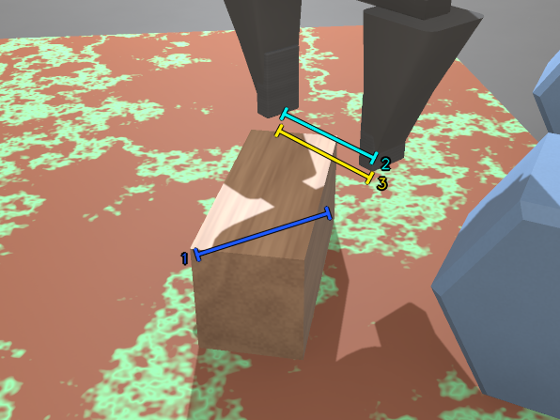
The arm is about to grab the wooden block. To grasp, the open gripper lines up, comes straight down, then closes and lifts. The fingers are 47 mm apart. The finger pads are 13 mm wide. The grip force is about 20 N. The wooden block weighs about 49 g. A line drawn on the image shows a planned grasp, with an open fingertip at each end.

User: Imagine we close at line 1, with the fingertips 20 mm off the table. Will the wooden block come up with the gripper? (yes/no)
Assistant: no
